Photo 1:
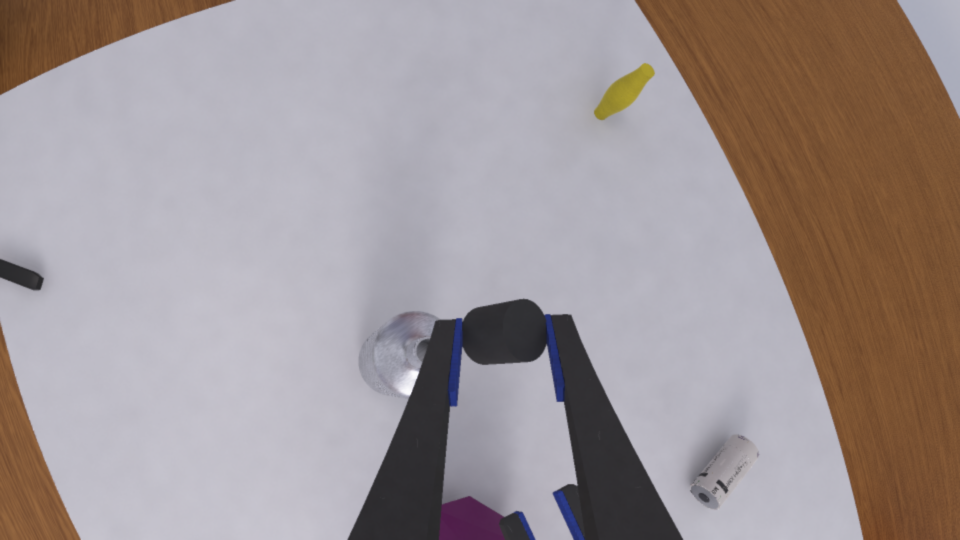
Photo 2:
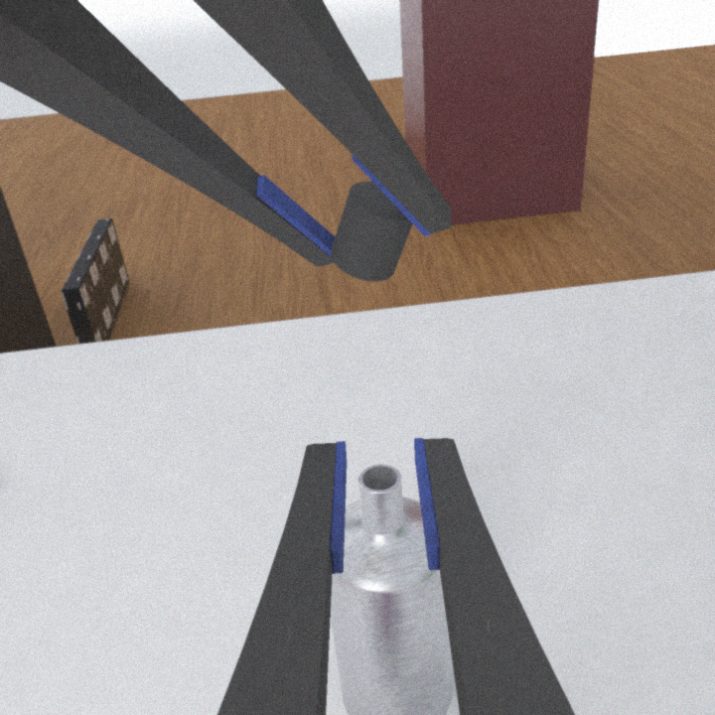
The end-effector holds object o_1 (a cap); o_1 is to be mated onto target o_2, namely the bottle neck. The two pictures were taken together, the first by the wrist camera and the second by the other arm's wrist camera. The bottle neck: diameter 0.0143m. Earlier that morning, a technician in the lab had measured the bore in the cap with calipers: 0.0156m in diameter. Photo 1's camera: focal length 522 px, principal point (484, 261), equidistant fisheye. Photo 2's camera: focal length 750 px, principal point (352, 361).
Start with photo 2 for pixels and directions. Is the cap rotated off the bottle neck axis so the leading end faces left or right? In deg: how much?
Left, 20.1 deg
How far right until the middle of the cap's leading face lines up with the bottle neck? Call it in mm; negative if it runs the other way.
-0.1
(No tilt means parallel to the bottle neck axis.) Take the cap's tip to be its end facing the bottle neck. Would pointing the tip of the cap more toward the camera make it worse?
No
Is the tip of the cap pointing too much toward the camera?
No
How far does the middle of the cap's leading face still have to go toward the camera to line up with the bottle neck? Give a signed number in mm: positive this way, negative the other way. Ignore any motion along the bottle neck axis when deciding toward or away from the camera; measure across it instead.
-0.2
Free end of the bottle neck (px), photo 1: (428, 351)
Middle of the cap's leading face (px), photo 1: (483, 335)
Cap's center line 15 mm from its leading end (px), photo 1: (515, 331)
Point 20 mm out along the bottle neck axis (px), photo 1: (438, 348)
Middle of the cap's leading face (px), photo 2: (362, 261)
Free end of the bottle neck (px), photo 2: (379, 478)
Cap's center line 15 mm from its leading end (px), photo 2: (378, 215)
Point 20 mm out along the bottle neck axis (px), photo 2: (376, 430)
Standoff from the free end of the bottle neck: 79.4 mm
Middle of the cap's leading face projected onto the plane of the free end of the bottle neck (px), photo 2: (380, 478)
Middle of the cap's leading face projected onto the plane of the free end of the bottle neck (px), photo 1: (429, 351)
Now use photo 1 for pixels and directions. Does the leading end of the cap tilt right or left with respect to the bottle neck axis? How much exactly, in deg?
Left, 21.8 deg
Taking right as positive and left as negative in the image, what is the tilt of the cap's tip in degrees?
-21.8°
